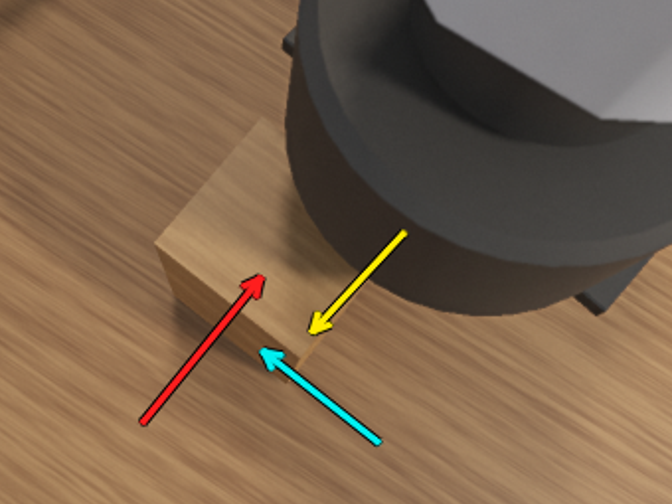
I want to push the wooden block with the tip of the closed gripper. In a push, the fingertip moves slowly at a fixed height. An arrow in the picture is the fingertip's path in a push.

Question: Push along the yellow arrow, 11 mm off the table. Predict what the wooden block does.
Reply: It slides, and turns clockwise by about 35° (seen from above).
